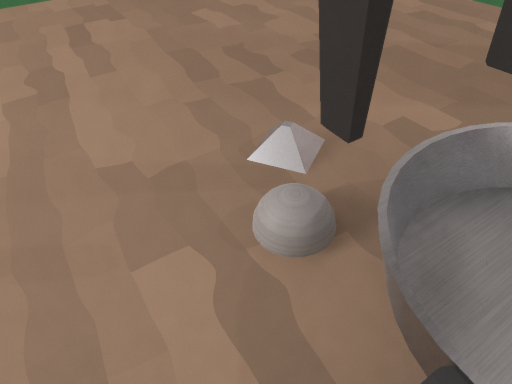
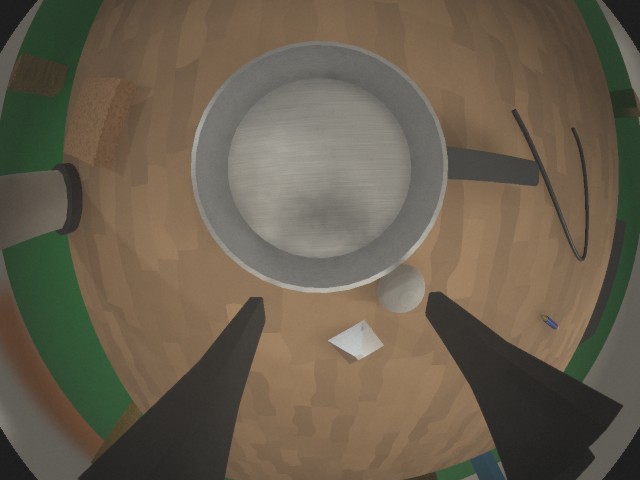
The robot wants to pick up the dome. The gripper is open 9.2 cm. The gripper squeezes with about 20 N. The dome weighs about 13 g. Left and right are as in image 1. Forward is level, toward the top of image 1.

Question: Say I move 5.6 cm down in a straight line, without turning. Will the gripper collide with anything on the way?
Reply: Yes.
